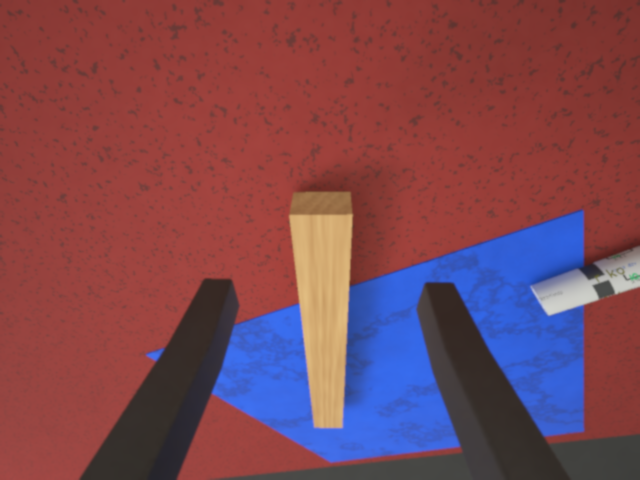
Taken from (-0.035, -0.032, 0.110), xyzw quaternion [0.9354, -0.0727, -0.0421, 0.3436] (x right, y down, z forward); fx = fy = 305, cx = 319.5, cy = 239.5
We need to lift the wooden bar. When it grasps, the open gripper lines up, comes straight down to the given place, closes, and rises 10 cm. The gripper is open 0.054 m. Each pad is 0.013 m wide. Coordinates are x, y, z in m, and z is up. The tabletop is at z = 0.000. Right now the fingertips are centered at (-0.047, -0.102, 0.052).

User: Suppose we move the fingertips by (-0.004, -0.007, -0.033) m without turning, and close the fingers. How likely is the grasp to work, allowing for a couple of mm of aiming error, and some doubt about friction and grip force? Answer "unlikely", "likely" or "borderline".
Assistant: unlikely
